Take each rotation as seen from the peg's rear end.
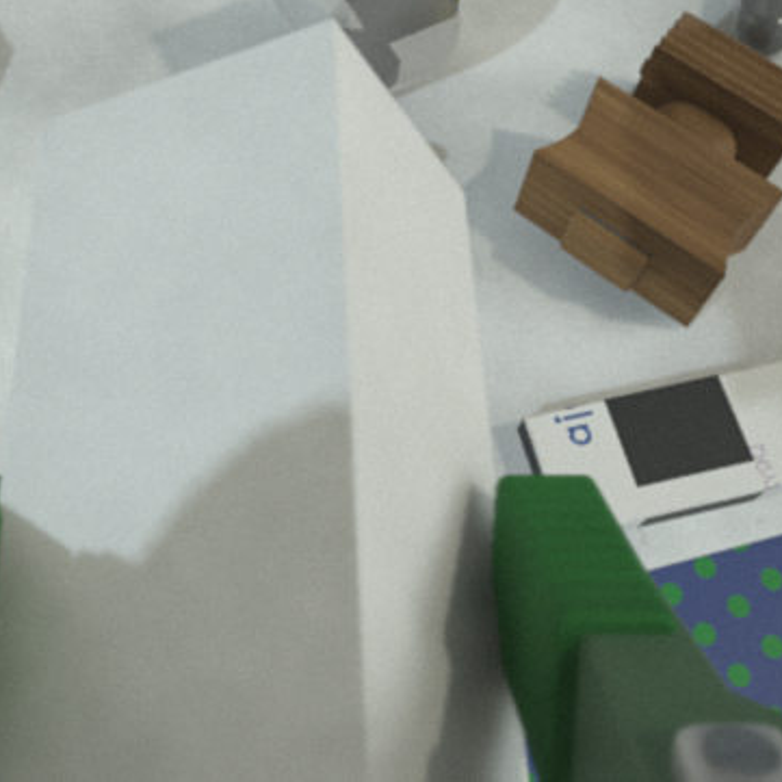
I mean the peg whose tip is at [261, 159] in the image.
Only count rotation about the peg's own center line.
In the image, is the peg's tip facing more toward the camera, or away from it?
away

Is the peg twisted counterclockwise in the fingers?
yes

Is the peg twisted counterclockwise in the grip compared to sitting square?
yes
